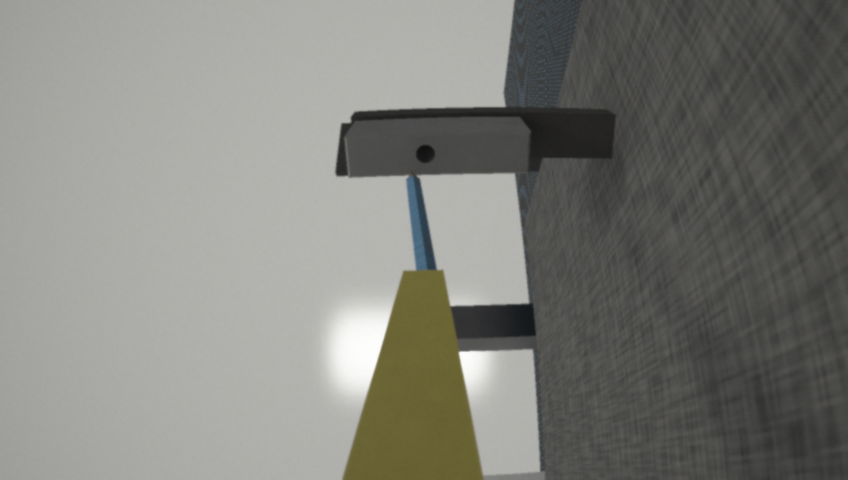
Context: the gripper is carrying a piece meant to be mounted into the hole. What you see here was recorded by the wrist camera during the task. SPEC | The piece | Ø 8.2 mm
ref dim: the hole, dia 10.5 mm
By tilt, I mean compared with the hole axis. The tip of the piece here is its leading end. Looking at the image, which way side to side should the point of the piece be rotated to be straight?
Right
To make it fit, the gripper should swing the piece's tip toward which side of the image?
Right
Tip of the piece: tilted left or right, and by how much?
Left by 6°
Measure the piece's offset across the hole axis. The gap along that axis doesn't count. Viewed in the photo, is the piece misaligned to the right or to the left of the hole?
Left
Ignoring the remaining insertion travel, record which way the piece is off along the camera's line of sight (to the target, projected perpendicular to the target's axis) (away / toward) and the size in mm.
Away, 11 mm
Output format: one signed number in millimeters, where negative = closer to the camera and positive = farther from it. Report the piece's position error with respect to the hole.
11
